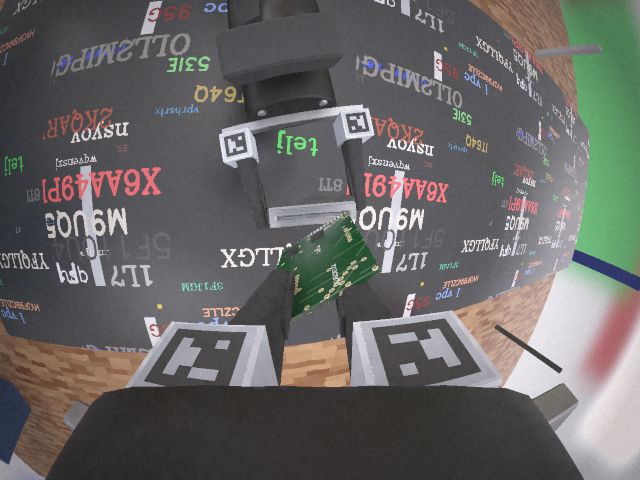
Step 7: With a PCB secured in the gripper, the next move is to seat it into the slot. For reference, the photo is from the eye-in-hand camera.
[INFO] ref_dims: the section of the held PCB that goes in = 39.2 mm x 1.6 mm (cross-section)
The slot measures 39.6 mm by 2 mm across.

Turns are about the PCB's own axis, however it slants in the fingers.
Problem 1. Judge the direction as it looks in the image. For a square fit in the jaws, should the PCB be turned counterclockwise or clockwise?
clockwise

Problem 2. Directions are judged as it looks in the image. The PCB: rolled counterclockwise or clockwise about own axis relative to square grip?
counterclockwise

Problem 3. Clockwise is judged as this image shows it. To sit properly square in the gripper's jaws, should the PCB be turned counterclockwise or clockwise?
clockwise

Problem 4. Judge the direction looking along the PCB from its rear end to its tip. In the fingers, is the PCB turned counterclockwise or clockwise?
counterclockwise
